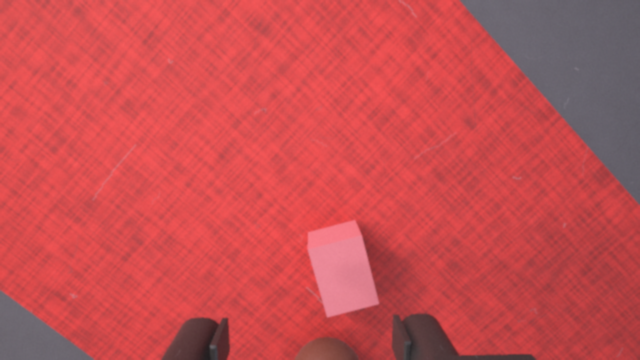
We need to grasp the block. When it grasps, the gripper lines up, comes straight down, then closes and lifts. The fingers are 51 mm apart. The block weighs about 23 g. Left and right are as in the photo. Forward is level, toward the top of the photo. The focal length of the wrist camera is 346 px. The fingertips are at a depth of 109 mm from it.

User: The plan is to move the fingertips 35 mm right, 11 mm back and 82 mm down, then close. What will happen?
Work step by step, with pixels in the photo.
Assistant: Open fingertips: (327, 259) and (419, 258)
Their height above the table: 4 mm
Way in: a finger hits the block at (328, 281).
Answer: A finger hits the block on the way in.
